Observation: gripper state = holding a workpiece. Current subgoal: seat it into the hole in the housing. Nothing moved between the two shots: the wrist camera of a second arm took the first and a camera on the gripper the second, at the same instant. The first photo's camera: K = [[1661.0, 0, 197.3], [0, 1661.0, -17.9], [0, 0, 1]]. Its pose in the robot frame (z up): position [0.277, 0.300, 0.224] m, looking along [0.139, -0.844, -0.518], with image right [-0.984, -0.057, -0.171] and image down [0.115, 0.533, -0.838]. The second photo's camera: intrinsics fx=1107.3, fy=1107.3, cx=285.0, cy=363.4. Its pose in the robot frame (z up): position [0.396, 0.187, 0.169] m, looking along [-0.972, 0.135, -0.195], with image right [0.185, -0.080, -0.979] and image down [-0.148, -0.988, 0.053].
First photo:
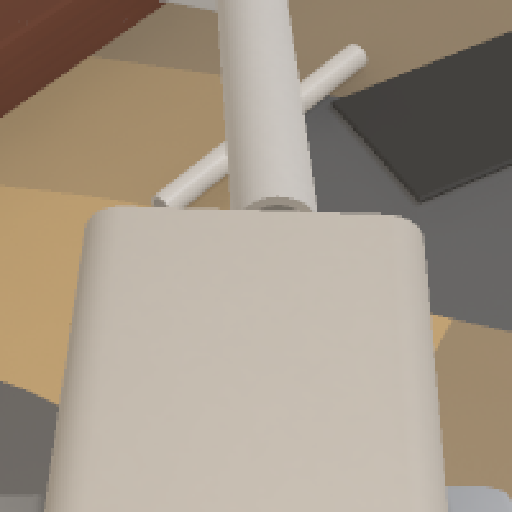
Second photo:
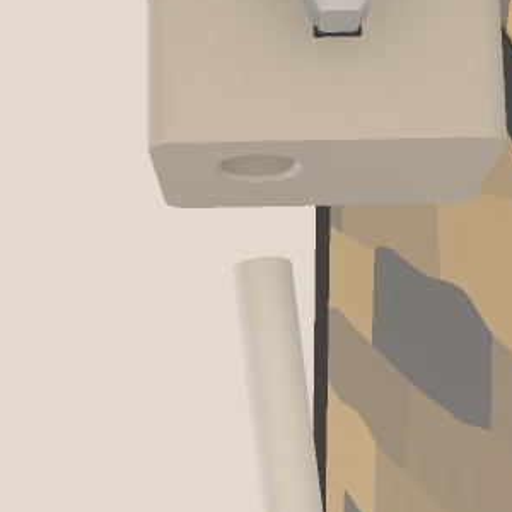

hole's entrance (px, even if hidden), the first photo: (212, 323)
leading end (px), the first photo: (276, 231)
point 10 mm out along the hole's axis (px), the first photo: (217, 216)
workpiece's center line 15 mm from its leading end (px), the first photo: (263, 107)
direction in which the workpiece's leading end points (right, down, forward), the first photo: [0.03, 0.50, -0.86]
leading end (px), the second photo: (261, 266)
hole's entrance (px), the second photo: (258, 169)
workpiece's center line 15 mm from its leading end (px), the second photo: (279, 413)
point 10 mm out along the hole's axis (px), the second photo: (260, 268)
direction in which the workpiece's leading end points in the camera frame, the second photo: [-0.12, -0.97, 0.22]
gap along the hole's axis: 8.8 mm
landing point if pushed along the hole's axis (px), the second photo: (260, 181)
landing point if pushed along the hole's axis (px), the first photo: (275, 327)

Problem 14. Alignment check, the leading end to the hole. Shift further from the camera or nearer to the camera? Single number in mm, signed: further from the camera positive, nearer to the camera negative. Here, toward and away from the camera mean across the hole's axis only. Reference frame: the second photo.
-4.1

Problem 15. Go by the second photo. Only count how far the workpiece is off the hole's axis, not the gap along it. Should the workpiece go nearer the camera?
Yes

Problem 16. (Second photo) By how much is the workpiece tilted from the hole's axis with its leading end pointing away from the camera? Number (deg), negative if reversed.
4

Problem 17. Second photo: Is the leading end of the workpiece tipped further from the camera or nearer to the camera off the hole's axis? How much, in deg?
4 degrees further

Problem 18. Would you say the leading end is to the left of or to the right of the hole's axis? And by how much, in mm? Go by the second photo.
0.1 mm right

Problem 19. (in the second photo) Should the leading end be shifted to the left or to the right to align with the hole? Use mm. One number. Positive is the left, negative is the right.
0.1

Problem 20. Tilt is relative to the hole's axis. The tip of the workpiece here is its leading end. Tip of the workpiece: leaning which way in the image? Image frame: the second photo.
Left

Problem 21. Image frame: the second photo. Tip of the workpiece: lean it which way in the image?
Right
